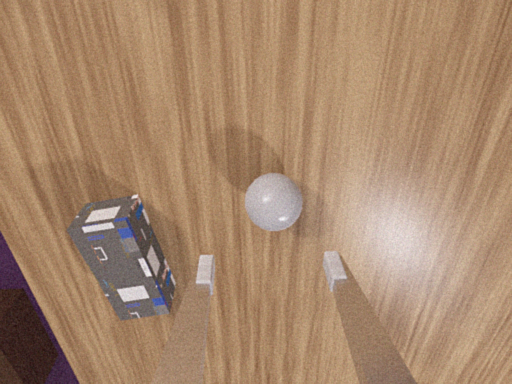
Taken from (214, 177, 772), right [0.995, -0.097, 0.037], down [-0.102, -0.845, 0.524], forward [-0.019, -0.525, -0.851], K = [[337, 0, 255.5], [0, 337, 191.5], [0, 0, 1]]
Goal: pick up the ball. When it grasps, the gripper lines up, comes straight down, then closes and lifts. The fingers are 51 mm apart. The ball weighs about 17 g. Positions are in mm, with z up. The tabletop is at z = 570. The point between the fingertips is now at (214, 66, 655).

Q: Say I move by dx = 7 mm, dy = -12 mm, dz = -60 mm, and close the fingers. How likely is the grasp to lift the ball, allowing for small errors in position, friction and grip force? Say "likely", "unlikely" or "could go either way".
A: could go either way

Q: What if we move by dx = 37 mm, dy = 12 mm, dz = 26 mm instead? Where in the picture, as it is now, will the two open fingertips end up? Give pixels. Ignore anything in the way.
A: (301, 276) and (433, 272)

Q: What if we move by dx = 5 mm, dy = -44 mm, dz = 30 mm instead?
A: (235, 376) and (345, 372)

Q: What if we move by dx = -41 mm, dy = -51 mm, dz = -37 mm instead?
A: (167, 286) and (247, 283)

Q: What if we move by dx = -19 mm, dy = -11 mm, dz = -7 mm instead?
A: (181, 270) and (282, 267)
